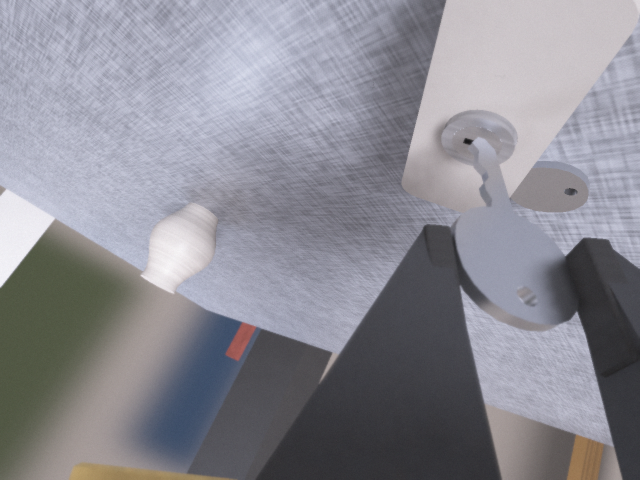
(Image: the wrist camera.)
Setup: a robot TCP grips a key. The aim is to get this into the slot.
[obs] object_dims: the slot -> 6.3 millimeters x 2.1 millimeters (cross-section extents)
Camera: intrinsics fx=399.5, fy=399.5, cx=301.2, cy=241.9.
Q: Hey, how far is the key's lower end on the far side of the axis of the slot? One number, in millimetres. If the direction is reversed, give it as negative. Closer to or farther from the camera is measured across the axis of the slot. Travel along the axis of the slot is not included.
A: -3.6

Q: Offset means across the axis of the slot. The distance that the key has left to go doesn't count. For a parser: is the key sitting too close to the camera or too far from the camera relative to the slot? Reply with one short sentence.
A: It is too close to the camera.

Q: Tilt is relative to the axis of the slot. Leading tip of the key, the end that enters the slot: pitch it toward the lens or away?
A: Toward the lens

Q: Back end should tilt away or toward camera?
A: away

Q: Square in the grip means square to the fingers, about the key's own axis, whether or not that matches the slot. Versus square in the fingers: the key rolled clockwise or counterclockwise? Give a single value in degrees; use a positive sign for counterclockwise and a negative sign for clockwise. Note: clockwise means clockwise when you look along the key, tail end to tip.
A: -15

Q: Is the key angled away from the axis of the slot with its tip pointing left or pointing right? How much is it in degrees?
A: left, 22 degrees

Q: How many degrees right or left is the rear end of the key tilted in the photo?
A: 22° right.

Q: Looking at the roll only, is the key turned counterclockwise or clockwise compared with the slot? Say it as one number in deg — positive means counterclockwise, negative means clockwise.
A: -18

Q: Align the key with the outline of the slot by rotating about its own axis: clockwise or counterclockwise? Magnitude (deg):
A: counterclockwise, 18 degrees

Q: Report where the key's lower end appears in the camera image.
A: [478, 141]

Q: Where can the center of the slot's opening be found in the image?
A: [476, 143]

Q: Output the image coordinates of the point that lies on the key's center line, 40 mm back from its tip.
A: [516, 280]

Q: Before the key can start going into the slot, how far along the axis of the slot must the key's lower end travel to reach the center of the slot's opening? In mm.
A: 2.1 mm

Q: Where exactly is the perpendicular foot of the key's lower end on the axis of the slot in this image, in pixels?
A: [474, 150]

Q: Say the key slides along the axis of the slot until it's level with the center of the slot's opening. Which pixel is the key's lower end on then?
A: [481, 134]
